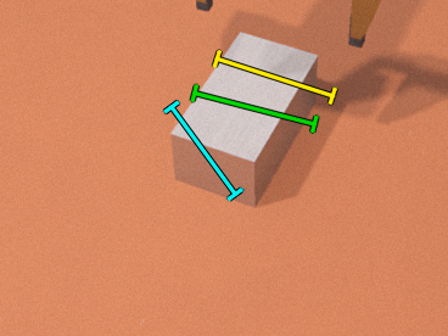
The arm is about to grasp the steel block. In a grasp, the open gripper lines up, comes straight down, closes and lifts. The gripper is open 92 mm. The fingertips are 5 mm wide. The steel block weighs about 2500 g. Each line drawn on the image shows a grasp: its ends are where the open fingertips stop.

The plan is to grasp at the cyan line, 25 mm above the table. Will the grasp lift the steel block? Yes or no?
No
